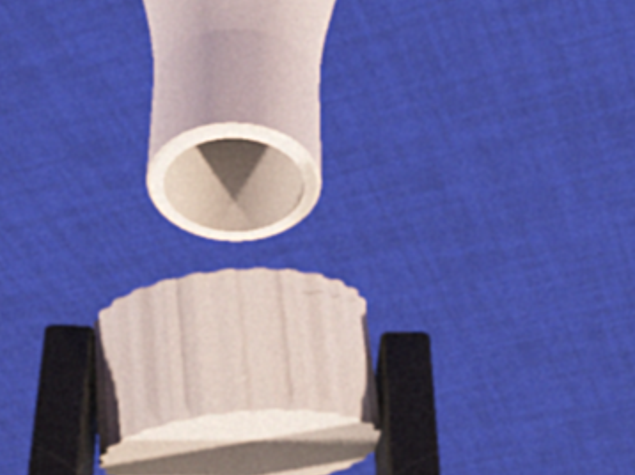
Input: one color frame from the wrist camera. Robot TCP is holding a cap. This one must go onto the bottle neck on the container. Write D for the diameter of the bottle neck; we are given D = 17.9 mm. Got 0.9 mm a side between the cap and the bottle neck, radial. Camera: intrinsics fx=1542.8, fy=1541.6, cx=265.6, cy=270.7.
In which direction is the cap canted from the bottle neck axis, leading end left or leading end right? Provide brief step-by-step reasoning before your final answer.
Leading end at (229, 322)
10 mm back along its center line: (239, 427)
If it were straight, that would be at (227, 413)
The difference has a component of 12.1 px right
At about 11.36 px/mm, that's 12.1 / 11.36 = 1.1 mm
Its back end leans asin(1.1 / 10) = 6° that way, so its leading end points left
Answer: left

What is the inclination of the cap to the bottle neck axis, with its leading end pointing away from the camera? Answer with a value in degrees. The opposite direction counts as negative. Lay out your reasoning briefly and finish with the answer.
Leading end at (229, 322)
10 mm back along its center line: (239, 427)
If it were straight, that would be at (227, 413)
The difference has a component of 17.3 px away from the camera
At about 6.26 px/mm, that's 17.3 / 6.26 = 2.8 mm
Its back end leans asin(2.8 / 10) = 16° that way, so its leading end points towards the camera
Answer: -16

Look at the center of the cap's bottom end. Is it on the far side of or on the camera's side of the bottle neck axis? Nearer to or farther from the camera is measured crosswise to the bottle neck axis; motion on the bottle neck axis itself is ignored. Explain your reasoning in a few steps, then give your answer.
Leading end at (229, 322), bottle neck at (233, 186)
Gap along the axis ≈ 22.0 mm
Pushed straight on, it lands at (234, 147)
Its miss has a component of 39.3 px towards the camera
Scale that way ≈ 6.67 px/mm
Offset = 39.3 / 6.67 = 5.9 mm
Answer: camera's side
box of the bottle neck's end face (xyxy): [147, 126, 319, 241]
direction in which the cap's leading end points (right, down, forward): [-0.09, -0.92, 0.38]
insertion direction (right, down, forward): [0.01, -0.78, 0.63]
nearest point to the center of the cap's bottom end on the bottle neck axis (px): (229, 359)
